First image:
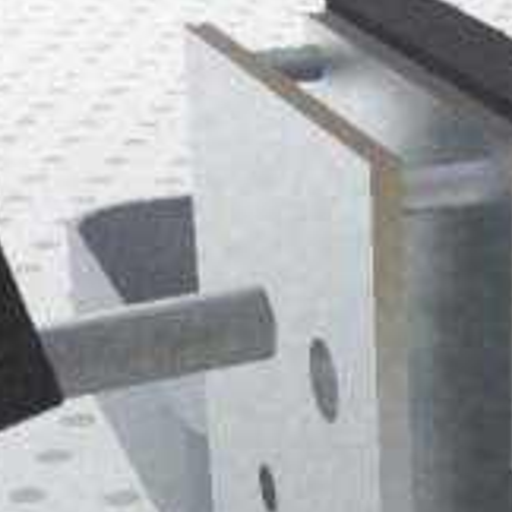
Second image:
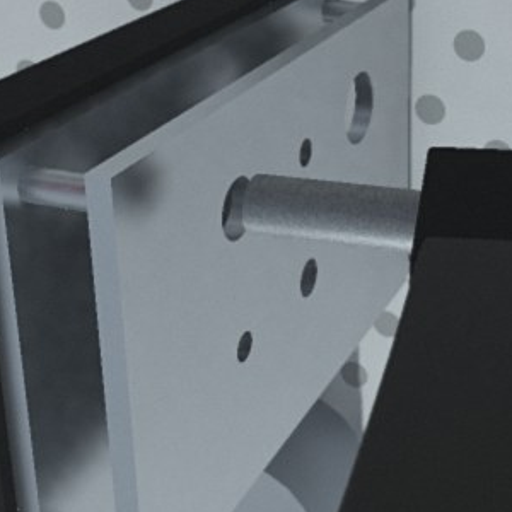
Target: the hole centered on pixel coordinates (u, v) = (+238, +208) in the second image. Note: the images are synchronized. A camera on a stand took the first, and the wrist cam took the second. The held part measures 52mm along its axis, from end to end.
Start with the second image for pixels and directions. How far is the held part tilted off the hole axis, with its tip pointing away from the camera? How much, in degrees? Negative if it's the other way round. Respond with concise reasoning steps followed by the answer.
If it were straight, the held part would be seen about 64° from end-on
It's seen about 65° from end-on
Its rear end leans 65 - 64 = 1° farther from the camera, so its tip points closer to the camera
Answer: -1
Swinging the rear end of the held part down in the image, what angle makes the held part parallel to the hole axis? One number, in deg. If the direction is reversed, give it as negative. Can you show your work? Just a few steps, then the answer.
Tip at [256, 204]
20 mm back along its center line: [389, 219]
If it were straight, that would be at [387, 224]
The difference has a component of 6.0 px up in the image
At about 7.34 px/mm, that's 6.0 / 7.34 = 0.8 mm
Its rear end leans asin(0.8 / 20) = 2° that way, so its tip points down in the image
Answer: 2
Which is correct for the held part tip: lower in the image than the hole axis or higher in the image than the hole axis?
Higher
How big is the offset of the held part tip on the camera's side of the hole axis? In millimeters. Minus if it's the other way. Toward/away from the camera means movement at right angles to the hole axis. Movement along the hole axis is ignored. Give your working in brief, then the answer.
The second image: tip at [256, 204], hole at [238, 208]
The first image: tip at [263, 320], hole at [323, 380]
Let g be the gap along the axis, d the offset away from the second image's camera, and s the offset downward in the second image
s ≈ -1.1 mm
In the second image it looks 2.3 mm out along the axis: 0.9 g + 0.44 d = 2.3
In the first image it looks -7.8 mm across the axis (down is positive): 0.63 d - 0.77 s = -7.8
Solving: g = 9.3 mm, d = -13.7 mm
Answer: 13.7
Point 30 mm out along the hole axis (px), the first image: [73, 422]
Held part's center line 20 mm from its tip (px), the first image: [89, 353]
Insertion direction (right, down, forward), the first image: [0.90, -0.17, 0.40]
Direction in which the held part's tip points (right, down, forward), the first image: [0.89, -0.20, 0.42]
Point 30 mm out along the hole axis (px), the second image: [420, 237]
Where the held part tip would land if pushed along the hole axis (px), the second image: [197, 195]
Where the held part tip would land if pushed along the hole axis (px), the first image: [341, 308]
